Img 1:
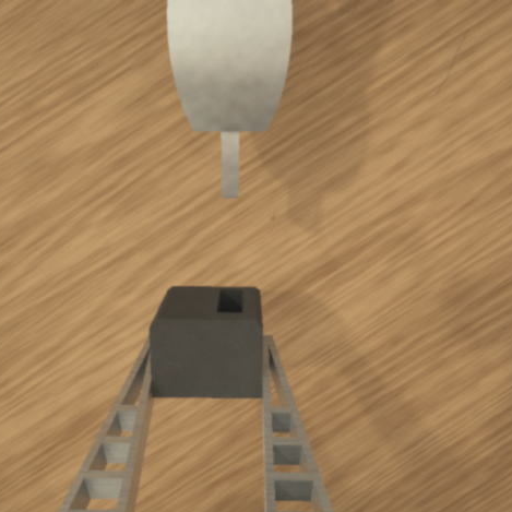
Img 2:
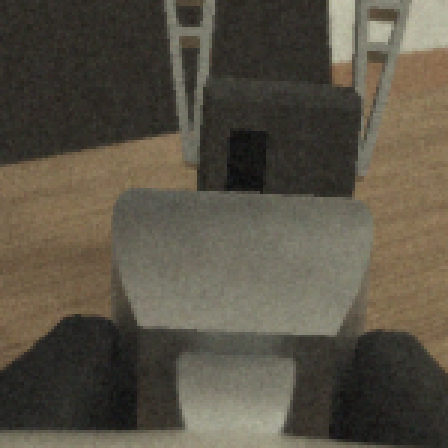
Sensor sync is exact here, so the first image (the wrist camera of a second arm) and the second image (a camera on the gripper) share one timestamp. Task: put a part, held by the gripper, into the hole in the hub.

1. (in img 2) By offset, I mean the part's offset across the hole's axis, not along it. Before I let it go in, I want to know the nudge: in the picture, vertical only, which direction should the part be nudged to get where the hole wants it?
Up
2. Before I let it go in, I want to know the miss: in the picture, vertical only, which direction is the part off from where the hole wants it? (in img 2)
Down
